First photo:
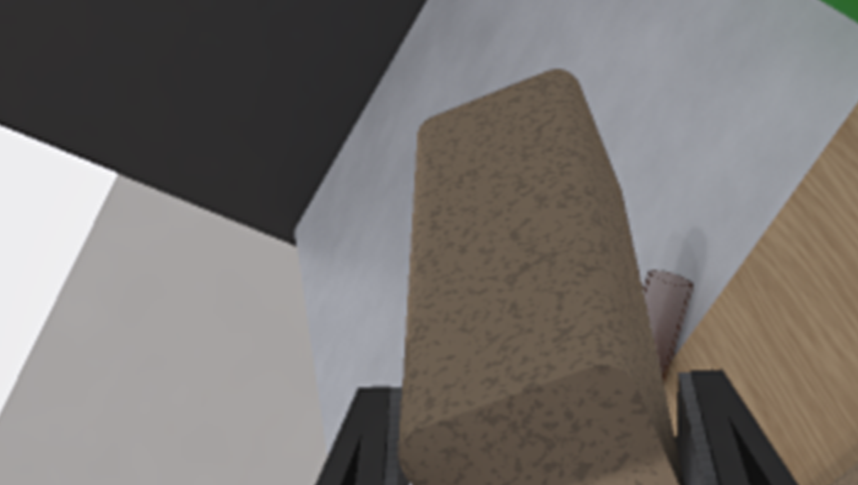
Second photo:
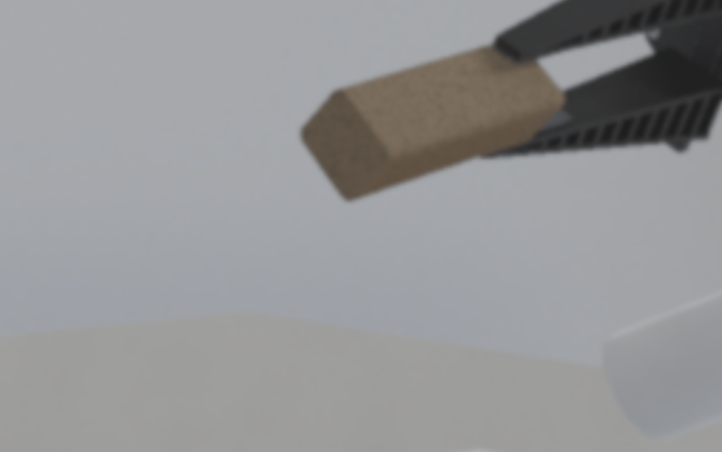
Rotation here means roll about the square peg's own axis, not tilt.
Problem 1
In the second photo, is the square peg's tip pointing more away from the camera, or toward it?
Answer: toward
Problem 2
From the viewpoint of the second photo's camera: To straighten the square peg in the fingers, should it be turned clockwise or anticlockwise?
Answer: anticlockwise
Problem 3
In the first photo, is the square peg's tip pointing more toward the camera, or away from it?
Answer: away
